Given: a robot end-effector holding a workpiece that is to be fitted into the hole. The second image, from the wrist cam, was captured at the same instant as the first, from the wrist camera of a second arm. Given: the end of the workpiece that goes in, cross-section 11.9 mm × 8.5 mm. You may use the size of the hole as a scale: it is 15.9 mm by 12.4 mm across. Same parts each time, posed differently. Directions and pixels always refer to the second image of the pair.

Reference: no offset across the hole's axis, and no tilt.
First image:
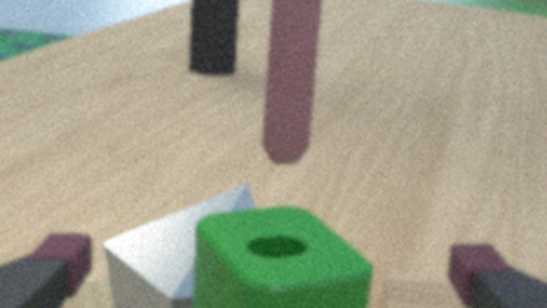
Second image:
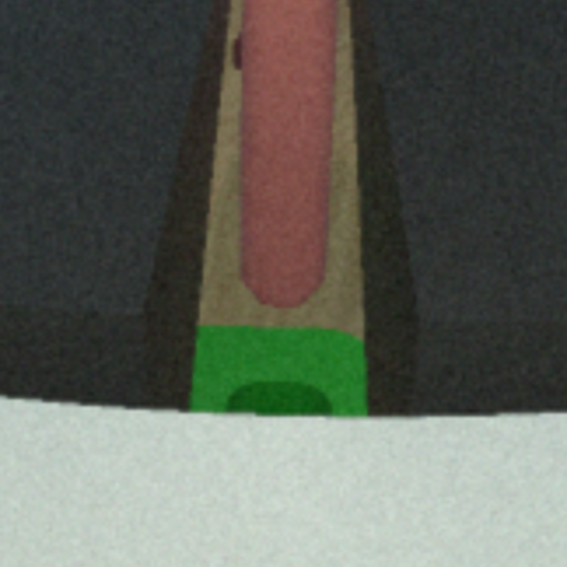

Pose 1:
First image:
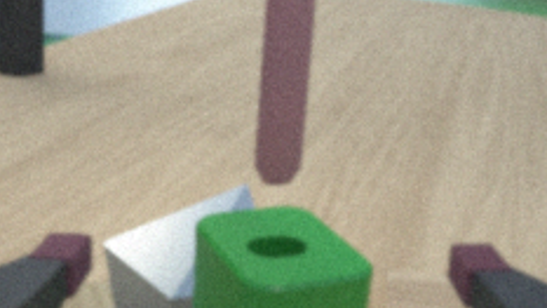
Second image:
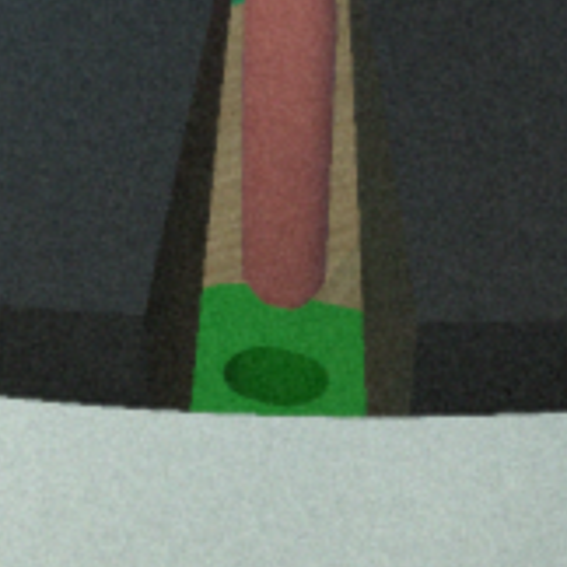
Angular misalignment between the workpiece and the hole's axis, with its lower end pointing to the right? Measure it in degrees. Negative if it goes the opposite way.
0
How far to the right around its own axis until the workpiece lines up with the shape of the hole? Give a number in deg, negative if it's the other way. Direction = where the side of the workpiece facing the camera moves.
0
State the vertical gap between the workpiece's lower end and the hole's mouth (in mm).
17.2
